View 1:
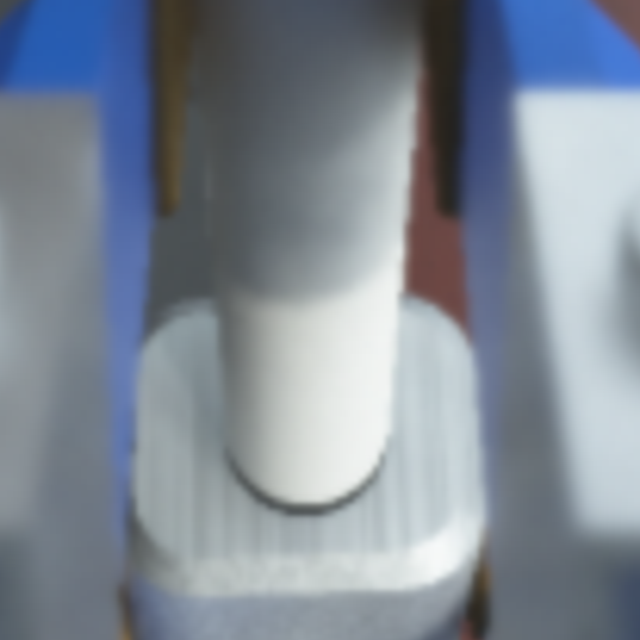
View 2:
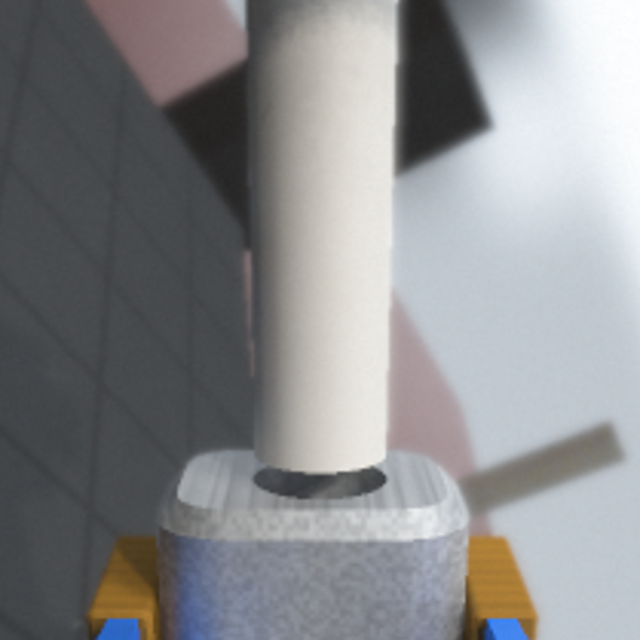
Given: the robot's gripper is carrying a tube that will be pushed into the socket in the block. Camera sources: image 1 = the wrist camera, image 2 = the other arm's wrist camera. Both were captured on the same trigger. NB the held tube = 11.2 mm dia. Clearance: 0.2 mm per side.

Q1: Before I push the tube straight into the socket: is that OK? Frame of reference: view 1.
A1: Yes. It's lined up and straight, so guide it straight in.
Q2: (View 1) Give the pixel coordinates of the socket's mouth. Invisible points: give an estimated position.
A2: (305, 431)
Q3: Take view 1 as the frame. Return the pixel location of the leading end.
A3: (305, 420)
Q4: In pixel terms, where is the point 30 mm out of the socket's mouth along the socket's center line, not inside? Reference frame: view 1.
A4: (306, 248)
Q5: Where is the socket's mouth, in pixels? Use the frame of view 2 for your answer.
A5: (319, 477)
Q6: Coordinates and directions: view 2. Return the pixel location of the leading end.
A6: (320, 453)
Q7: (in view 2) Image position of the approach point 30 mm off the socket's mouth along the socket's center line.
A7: (320, 99)
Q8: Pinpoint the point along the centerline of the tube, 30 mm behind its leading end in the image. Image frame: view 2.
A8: (321, 68)
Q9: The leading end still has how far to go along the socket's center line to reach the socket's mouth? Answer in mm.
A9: 2.2 mm
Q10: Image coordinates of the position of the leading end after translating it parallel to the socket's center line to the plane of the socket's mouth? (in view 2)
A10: (319, 477)
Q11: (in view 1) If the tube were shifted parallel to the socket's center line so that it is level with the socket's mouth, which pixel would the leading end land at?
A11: (305, 431)
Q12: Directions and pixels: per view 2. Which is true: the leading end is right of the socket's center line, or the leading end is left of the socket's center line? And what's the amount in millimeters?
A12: 0.0 mm
